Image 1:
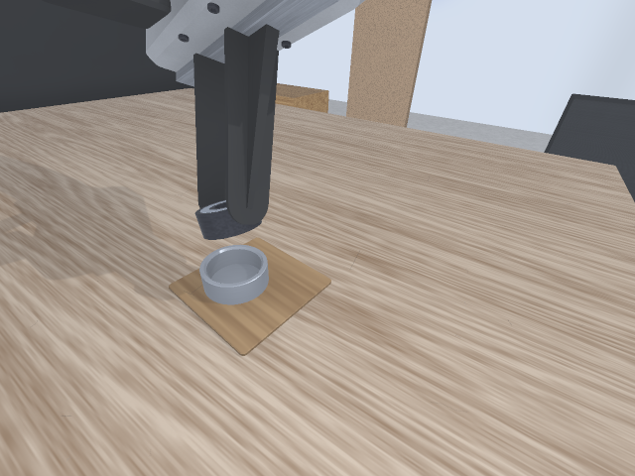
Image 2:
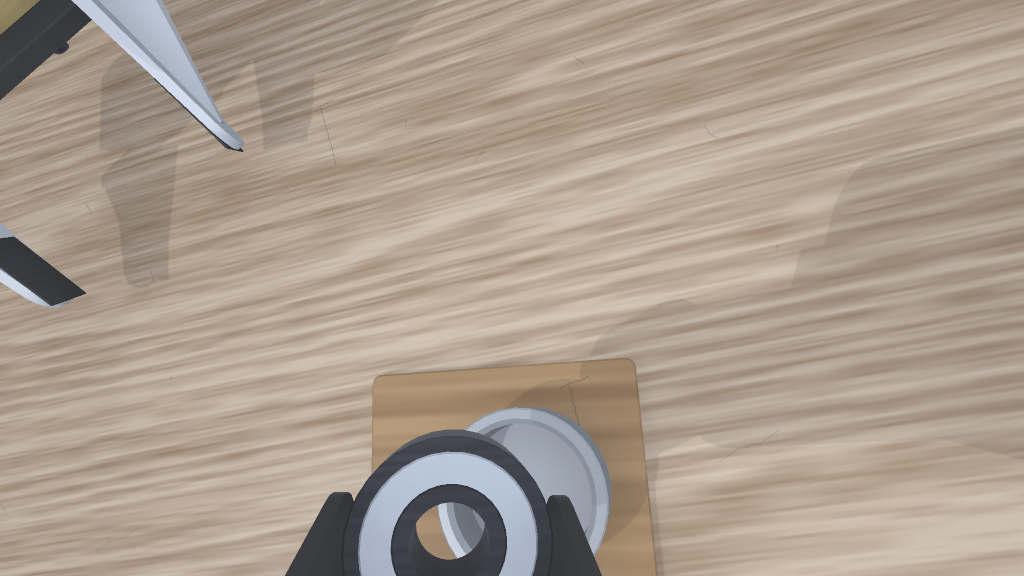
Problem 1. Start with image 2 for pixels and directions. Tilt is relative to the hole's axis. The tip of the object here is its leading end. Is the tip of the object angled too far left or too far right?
Too far left
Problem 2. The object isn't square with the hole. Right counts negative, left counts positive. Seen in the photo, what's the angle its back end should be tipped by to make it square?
19°
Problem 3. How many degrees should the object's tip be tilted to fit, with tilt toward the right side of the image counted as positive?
19°
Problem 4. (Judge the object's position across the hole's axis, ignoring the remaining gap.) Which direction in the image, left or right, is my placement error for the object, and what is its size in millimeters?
Left, 5.8 mm
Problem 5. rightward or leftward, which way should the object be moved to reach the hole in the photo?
rightward
